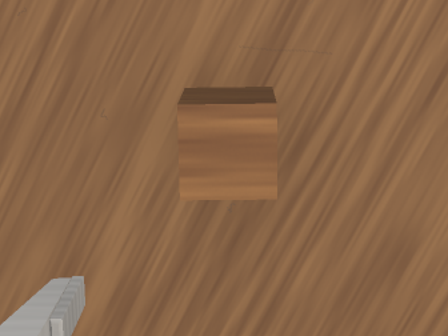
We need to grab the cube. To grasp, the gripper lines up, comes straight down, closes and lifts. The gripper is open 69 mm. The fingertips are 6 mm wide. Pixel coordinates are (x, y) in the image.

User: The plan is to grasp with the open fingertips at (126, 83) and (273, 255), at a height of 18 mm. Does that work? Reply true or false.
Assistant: false
